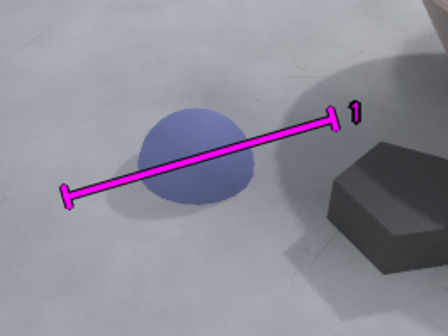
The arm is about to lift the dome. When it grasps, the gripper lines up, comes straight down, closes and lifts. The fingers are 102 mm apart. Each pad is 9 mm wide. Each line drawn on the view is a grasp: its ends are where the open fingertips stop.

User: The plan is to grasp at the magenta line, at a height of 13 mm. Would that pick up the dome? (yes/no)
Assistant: no
